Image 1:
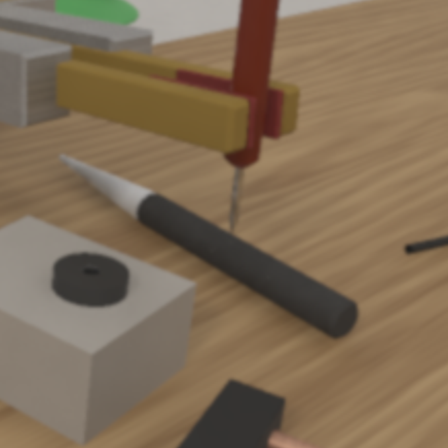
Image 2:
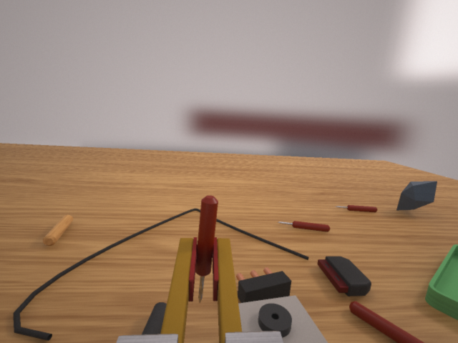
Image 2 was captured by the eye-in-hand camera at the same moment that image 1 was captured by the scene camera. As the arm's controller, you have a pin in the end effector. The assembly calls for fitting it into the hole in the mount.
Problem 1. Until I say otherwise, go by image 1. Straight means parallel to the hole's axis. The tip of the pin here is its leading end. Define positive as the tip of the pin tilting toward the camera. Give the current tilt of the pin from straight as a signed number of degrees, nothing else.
-2.3
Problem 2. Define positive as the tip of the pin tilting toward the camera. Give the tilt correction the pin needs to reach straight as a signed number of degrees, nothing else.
2.3
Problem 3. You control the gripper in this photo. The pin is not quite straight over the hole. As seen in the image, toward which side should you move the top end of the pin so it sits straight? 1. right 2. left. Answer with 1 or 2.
1
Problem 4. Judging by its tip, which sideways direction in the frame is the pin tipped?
Right
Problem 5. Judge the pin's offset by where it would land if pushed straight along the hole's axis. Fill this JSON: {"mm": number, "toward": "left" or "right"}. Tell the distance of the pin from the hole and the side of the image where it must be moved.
{"mm": 30.5, "toward": "left"}
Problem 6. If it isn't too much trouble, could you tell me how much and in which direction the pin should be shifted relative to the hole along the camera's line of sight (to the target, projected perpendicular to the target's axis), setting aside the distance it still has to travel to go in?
26.1 mm toward the camera
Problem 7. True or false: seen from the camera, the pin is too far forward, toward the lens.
False
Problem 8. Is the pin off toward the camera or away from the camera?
away from the camera
